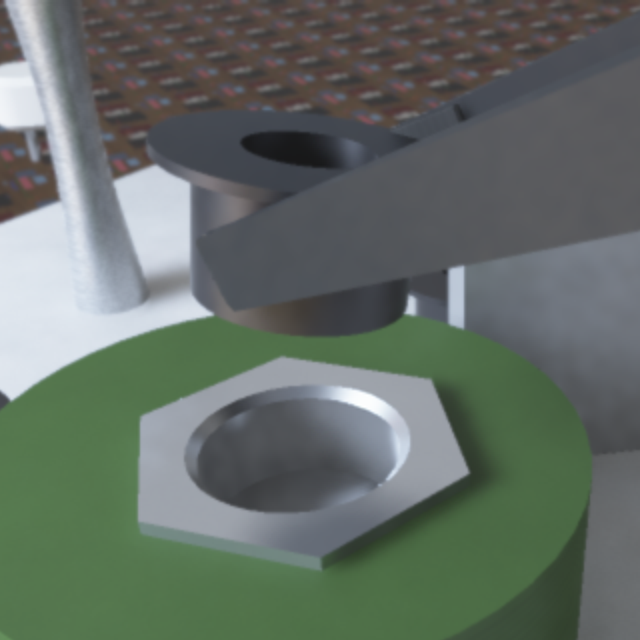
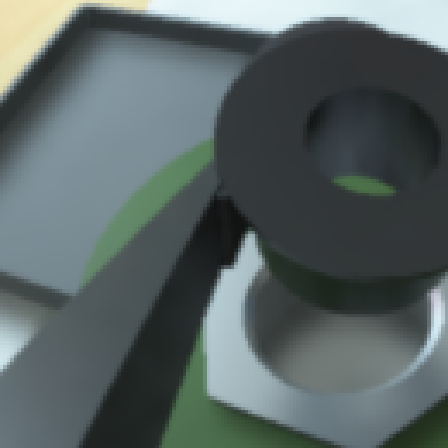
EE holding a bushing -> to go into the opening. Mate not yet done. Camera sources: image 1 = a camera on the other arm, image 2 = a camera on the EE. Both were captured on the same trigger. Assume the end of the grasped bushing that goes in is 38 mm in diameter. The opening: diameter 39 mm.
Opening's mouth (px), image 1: [298, 443]
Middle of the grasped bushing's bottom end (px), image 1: [301, 292]
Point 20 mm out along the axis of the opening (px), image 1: [287, 352]
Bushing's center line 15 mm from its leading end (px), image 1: [306, 209]
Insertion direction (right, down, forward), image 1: [0.01, 0.80, 0.60]
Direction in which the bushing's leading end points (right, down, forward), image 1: [-0.14, 0.85, 0.51]
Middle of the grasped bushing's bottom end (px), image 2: [356, 224]
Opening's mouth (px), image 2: [342, 308]
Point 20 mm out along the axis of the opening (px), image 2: [336, 252]
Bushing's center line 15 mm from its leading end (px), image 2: [366, 175]
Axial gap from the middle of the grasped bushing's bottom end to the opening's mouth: 30.3 mm
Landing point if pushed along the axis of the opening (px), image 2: [361, 313]
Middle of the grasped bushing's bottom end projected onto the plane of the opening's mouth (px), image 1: [316, 434]
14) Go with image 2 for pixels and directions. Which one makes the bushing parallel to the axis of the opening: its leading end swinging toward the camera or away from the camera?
Toward
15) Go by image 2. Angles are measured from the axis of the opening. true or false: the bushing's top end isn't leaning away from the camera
true
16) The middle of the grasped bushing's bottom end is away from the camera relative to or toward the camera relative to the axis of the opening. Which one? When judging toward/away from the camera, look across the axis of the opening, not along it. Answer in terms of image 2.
Toward
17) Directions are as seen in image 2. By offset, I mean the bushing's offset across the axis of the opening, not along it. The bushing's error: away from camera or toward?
Toward the camera.
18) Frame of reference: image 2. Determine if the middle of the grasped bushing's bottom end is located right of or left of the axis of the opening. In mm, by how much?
4.1 mm right
